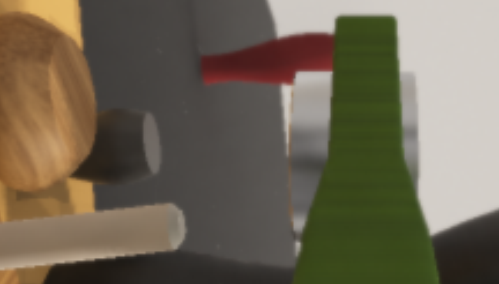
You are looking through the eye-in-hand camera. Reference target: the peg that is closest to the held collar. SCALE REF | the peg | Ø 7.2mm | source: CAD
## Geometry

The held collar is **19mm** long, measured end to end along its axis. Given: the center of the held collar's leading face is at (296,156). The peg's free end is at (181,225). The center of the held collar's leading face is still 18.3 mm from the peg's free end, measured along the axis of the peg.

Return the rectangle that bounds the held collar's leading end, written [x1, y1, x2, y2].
[288, 72, 303, 241]
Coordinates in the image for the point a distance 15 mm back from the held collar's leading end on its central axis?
(390,156)
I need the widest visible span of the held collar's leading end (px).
169 px
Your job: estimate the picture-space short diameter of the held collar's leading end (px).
15 px
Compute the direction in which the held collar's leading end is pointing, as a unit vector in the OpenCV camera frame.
[-1.00, 0.00, 0.00]
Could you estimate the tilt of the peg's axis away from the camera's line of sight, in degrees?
77°
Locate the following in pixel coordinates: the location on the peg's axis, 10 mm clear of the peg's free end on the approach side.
(246,217)
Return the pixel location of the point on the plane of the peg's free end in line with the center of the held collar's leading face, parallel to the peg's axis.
(182,169)
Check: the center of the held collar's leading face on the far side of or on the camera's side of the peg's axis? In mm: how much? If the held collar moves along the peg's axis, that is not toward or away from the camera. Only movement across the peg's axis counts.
far side, 4.6 mm
